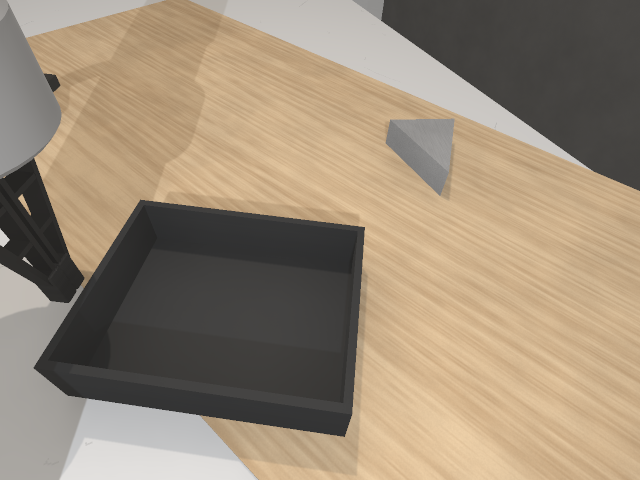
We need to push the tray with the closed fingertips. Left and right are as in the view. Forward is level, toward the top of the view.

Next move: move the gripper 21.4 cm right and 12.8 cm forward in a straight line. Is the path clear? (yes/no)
no
